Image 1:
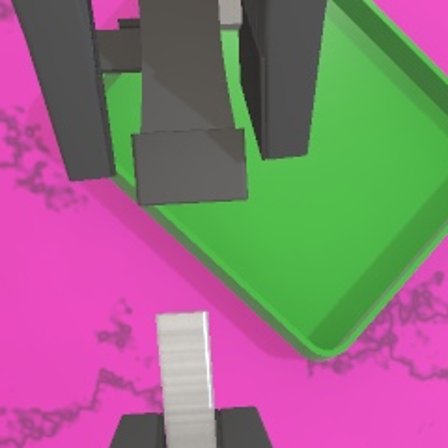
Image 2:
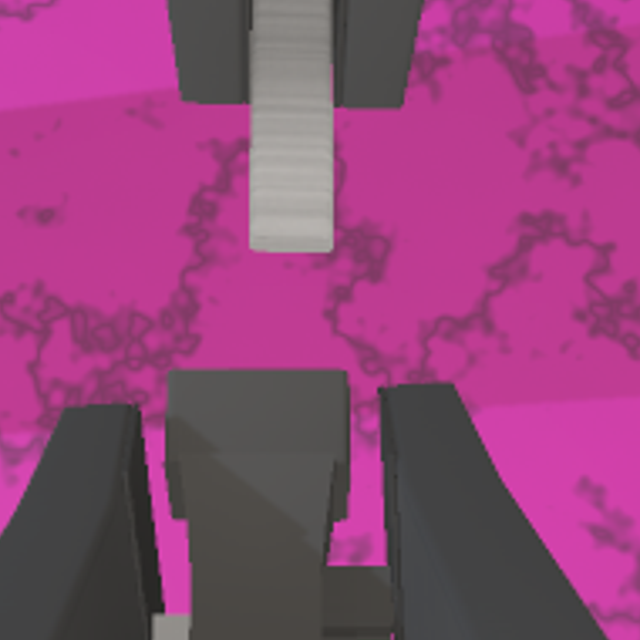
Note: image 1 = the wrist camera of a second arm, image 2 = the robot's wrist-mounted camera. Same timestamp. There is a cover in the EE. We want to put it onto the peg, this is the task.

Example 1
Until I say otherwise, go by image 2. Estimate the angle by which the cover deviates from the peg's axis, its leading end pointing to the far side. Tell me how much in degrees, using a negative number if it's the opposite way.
0
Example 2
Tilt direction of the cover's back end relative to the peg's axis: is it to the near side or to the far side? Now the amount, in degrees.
0°
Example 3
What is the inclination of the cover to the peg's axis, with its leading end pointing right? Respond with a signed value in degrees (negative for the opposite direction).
0
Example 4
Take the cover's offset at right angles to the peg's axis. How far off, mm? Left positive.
3 mm
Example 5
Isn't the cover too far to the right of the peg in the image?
No
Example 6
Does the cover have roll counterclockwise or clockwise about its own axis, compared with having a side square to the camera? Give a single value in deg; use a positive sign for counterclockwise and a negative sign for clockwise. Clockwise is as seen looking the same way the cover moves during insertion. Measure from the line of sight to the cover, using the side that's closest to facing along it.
2
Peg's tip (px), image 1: (181, 313)
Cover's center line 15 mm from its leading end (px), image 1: (185, 103)
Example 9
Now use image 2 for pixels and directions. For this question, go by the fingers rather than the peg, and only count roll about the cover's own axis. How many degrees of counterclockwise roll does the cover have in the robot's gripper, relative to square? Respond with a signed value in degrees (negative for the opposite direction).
-2
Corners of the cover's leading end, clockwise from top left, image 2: (166, 366), (349, 367), (347, 430), (174, 429)
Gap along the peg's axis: 17 mm
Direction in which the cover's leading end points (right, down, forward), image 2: [-0.02, -0.92, 0.40]
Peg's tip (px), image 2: (291, 244)
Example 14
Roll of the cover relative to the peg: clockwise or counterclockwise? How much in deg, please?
Counterclockwise, 2°
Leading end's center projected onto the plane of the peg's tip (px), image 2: (261, 257)
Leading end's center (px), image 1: (192, 202)
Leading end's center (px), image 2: (259, 399)
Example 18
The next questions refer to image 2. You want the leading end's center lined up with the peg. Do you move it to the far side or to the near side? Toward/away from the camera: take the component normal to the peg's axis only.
Near side
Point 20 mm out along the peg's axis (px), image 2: (291, 411)
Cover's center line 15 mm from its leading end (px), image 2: (258, 532)
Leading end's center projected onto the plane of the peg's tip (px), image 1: (200, 310)
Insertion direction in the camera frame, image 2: [-0.02, -0.92, 0.40]
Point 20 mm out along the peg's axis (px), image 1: (171, 186)
